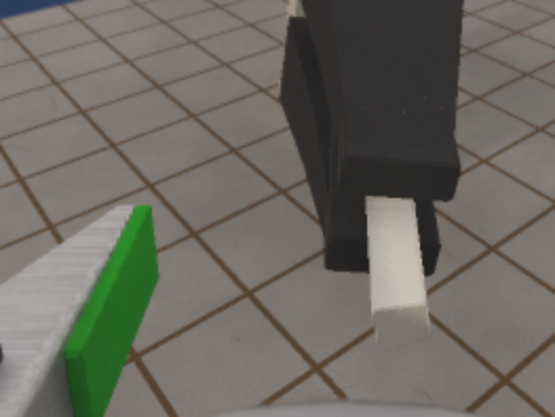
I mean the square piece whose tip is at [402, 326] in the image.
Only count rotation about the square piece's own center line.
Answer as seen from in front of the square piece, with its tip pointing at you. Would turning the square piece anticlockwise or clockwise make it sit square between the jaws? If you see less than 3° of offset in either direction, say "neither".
Clockwise
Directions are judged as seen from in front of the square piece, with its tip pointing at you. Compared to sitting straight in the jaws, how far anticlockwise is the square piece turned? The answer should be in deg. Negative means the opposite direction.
+16
